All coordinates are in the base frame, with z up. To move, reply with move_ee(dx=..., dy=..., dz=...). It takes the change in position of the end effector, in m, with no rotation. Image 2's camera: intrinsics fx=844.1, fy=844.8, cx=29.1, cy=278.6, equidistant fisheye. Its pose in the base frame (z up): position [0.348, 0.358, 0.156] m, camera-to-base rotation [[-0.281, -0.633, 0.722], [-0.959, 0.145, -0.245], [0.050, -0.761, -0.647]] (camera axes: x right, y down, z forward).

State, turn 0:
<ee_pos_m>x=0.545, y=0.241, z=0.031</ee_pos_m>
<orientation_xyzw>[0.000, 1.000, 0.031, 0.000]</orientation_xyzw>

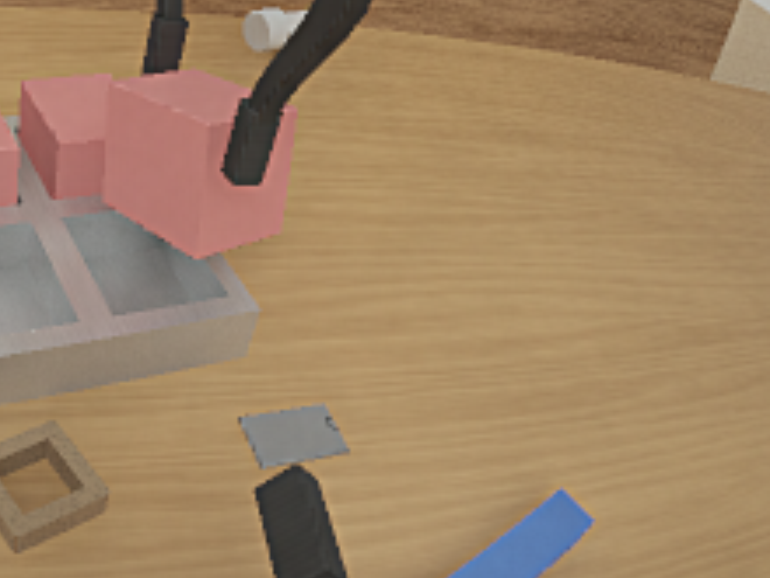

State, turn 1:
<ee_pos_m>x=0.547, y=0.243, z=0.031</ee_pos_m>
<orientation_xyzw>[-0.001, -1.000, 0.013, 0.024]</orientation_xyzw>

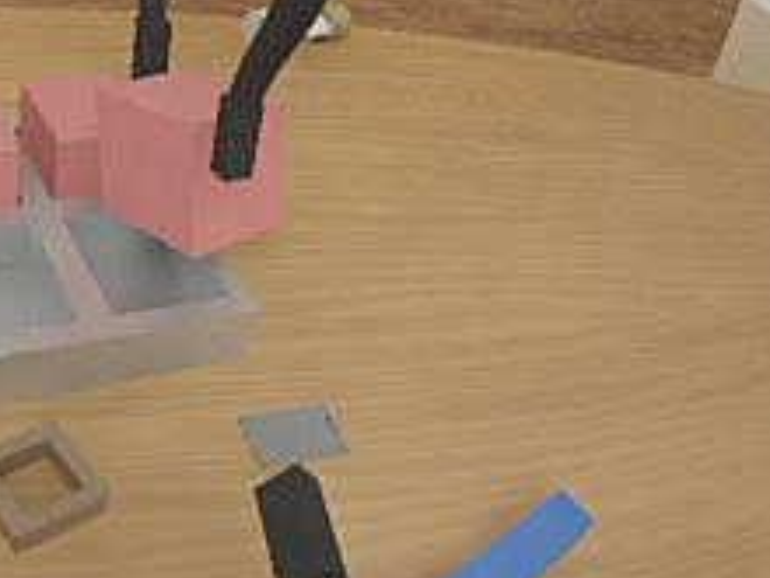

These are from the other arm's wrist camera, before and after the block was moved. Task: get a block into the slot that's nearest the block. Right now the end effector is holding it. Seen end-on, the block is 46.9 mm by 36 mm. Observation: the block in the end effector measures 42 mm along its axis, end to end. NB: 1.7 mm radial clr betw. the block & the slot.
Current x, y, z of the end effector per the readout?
x=0.547, y=0.243, z=0.031

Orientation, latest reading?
[-0.001, -1.000, 0.013, 0.024]
